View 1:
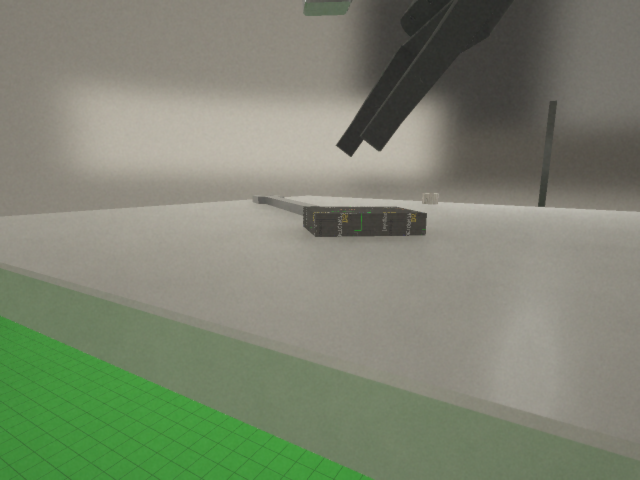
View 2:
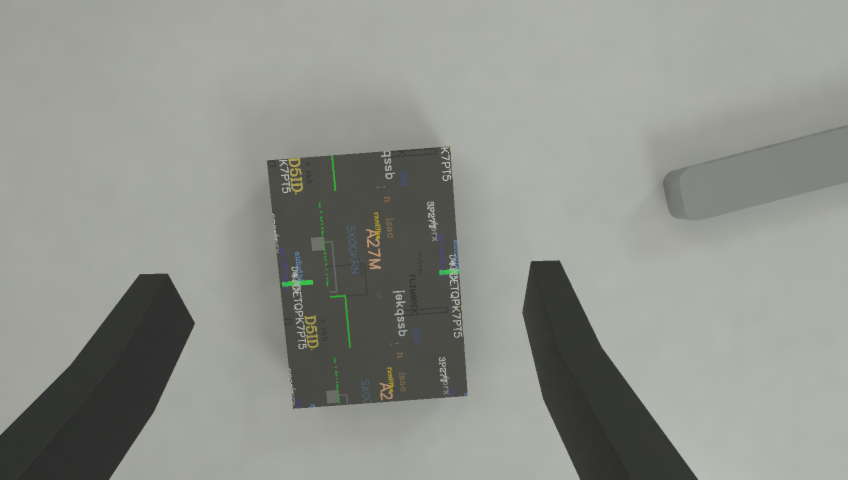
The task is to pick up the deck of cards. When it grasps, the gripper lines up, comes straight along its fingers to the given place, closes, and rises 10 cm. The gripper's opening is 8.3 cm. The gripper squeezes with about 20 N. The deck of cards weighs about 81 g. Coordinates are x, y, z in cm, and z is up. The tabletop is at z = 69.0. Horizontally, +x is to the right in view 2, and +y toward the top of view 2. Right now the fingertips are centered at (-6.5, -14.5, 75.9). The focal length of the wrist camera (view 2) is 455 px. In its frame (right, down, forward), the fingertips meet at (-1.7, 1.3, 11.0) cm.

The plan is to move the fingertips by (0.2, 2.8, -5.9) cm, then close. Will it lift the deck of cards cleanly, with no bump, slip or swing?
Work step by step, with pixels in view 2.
Open fingertips: (270, 188) and (497, 181)
Their height above the table: 0.9 cm
Way in: clear.
The fingers overlap it by 1.7 cm from their tips.
Width at the pads: 6.3 cm
Once gripped, the pads press on it head-on.
Weight: about 81 g
Center of mass: (372, 276)
The pads can hold that.
Answer: Yes

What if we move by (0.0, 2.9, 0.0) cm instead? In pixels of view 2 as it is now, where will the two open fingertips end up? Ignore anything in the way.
(178, 180) and (530, 168)

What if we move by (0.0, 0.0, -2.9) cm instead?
(232, 279) and (504, 270)
